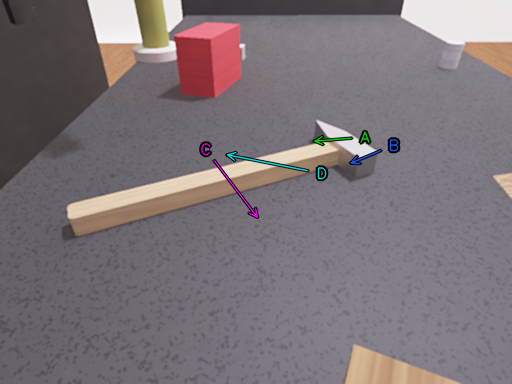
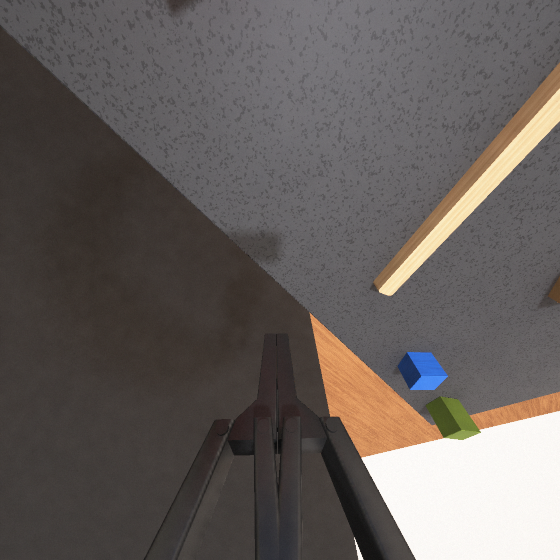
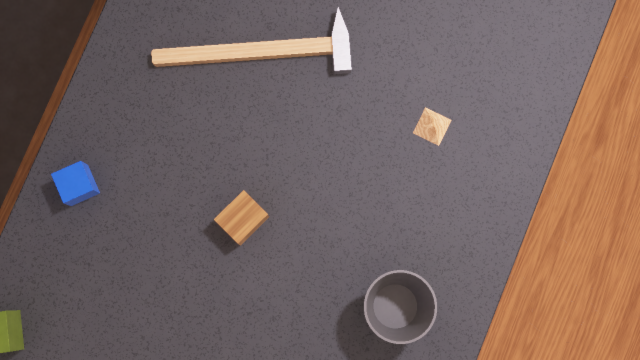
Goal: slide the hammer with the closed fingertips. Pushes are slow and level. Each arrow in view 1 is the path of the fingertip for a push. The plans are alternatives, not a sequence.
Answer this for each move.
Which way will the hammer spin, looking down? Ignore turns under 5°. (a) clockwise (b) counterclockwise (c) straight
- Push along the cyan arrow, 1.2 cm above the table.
a
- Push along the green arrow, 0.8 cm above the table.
b
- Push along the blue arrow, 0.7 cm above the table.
a
